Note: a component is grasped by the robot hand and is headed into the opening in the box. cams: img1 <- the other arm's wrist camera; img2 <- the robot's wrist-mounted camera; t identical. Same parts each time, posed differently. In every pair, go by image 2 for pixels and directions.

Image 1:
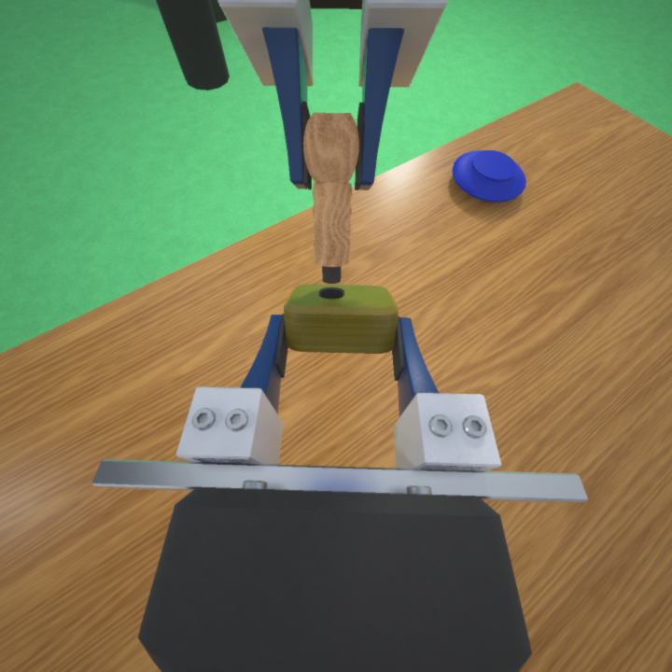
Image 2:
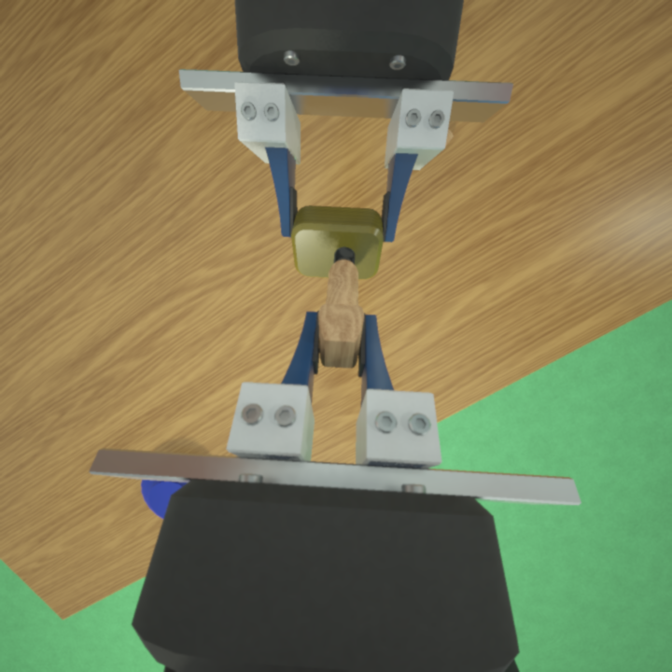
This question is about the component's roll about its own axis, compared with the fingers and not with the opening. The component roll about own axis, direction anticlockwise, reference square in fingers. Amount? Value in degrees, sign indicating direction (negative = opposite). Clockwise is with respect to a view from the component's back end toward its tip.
0.0

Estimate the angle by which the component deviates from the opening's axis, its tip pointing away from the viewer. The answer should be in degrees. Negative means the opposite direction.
0.0

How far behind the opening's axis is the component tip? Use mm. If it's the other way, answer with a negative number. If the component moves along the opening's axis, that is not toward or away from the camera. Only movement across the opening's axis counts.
0.0

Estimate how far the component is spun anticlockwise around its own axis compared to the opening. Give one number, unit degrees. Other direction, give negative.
0.0

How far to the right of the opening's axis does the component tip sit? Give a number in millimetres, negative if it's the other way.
0.0

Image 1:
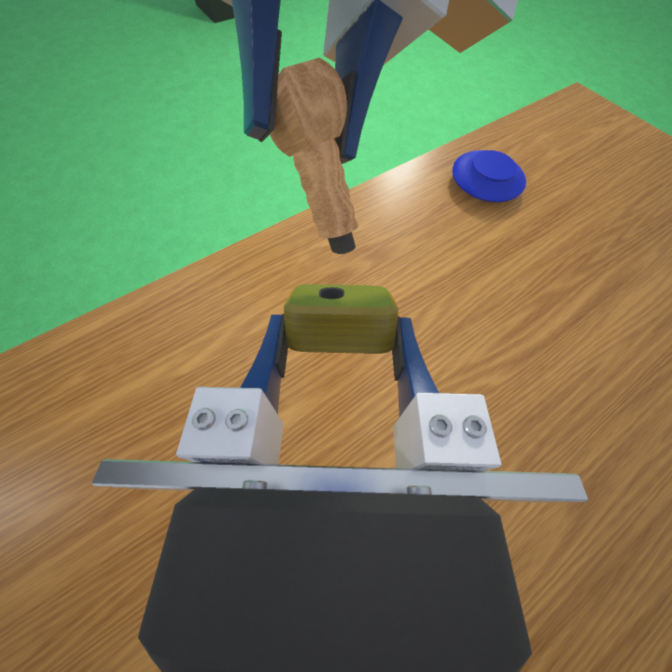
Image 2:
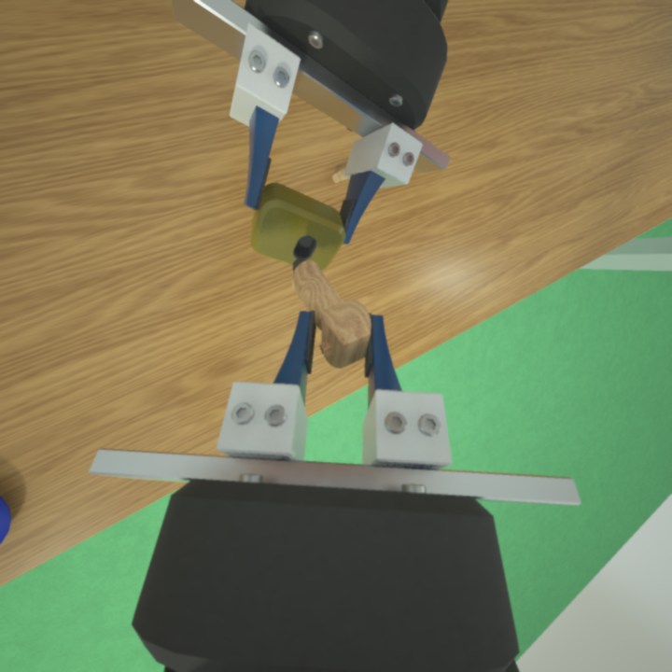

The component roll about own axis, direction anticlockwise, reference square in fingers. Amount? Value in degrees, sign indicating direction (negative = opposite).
-1.3

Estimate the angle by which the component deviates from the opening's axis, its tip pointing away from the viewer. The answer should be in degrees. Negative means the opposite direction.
-3.4

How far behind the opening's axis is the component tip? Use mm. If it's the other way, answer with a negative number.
-2.1

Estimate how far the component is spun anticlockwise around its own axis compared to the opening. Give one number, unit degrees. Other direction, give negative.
27.6

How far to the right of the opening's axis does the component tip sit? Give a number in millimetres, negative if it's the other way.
-3.4

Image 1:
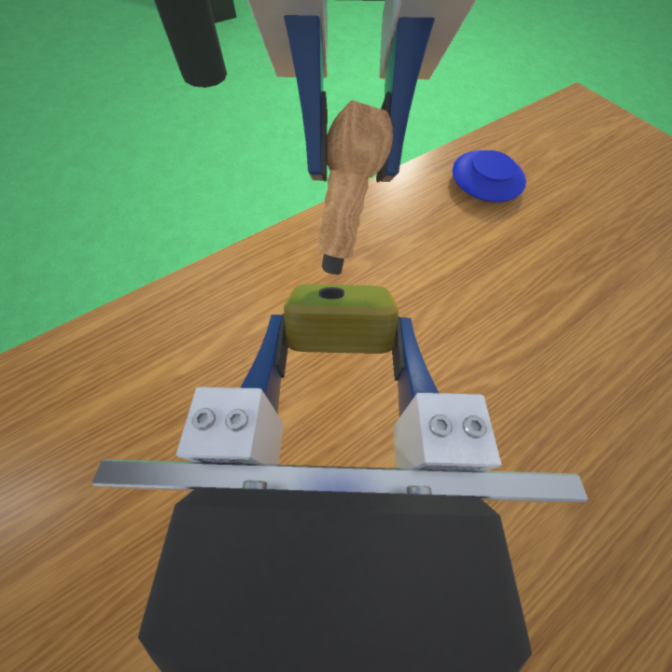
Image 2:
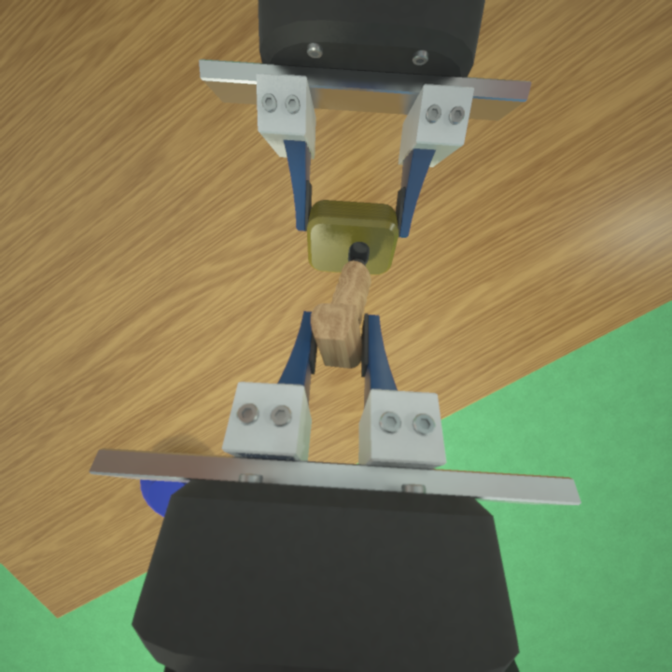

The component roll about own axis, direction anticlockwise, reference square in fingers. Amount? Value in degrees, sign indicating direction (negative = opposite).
11.2

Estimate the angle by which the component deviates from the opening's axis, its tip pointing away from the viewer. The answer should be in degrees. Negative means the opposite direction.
1.4

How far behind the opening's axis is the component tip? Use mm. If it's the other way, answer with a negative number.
1.5

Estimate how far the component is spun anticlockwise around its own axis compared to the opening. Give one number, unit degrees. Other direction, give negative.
12.3

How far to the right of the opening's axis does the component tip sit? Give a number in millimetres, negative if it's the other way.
0.1
